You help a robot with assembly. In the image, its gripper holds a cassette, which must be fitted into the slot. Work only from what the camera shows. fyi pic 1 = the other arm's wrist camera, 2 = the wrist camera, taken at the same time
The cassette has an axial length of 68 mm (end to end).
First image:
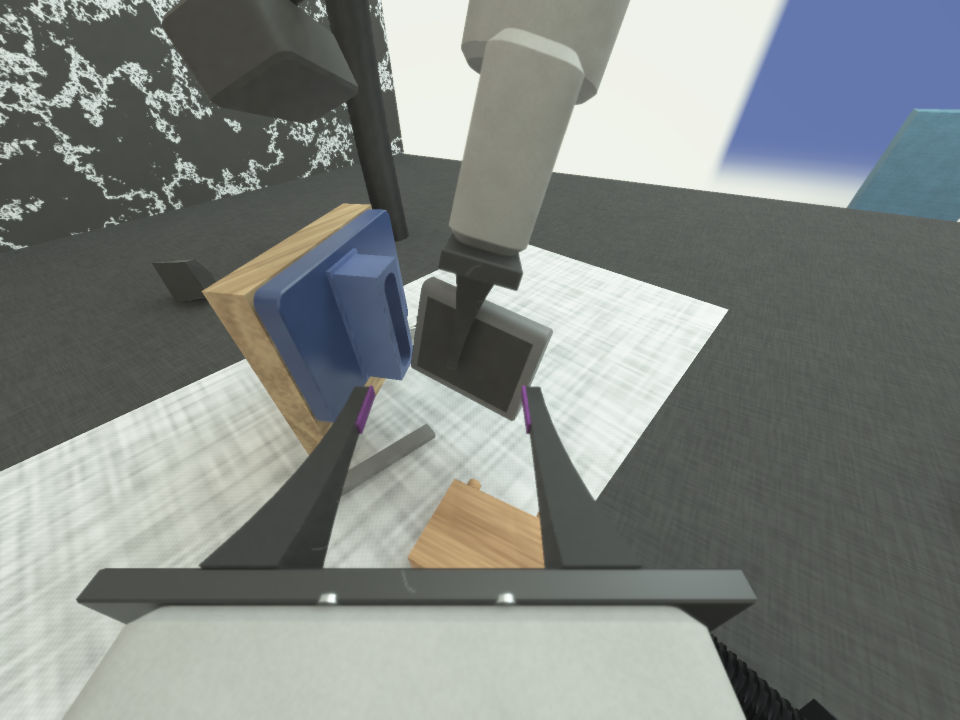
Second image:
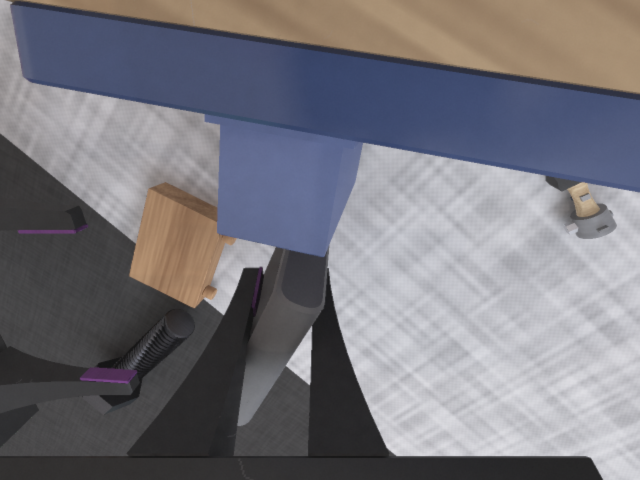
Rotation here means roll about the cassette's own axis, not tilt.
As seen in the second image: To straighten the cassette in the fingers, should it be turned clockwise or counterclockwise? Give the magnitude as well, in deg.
4 deg counterclockwise

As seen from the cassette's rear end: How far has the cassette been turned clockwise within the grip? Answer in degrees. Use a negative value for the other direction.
-4

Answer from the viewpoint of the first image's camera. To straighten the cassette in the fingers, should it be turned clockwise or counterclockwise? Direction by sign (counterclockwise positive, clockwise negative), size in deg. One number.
-4

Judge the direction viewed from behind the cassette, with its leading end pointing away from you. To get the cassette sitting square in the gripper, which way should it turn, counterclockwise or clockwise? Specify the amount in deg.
4 deg clockwise
